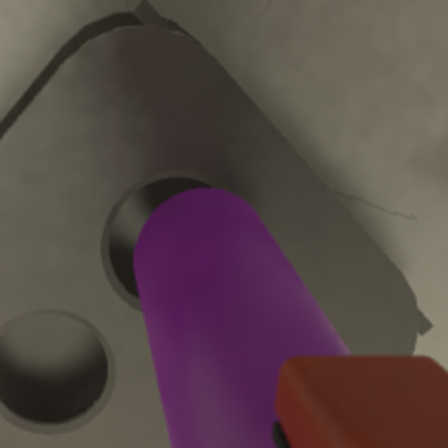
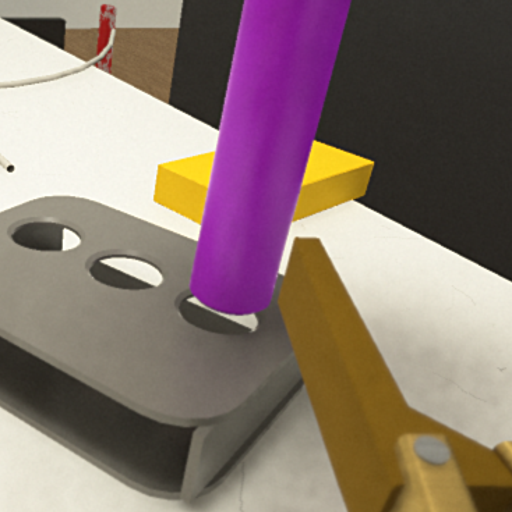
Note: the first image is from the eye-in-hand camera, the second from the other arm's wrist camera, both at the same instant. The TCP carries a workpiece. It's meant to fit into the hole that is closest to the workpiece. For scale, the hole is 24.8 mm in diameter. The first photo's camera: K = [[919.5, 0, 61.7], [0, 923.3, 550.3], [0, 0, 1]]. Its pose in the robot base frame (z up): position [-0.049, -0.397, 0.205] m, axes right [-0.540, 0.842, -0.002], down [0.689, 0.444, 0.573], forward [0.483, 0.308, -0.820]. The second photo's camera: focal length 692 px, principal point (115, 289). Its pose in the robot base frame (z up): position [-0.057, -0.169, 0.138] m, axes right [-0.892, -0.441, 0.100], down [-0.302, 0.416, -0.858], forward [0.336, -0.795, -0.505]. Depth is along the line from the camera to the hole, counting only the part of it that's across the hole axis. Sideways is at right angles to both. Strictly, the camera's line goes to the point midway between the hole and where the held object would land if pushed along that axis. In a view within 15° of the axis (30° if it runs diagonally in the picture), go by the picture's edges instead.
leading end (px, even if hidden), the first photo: (199, 255)
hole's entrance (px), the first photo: (174, 247)
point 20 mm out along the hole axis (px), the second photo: (231, 251)
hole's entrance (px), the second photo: (219, 309)
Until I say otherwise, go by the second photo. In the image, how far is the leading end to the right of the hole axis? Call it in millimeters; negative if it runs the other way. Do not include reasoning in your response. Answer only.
+2.0
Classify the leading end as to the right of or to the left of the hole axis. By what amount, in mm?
right, 2.0 mm
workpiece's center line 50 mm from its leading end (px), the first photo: (243, 362)
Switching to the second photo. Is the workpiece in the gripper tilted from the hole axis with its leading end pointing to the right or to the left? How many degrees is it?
left, 1°
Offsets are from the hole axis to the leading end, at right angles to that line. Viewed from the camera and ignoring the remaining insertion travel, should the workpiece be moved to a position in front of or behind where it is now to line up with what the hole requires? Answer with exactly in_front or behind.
behind
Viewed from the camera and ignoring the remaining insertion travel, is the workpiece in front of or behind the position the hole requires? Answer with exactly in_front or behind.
in_front
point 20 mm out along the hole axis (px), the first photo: (185, 282)
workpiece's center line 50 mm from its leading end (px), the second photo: (265, 135)
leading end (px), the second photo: (228, 297)
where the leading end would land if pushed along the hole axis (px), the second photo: (224, 316)
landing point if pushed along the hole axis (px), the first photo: (194, 243)
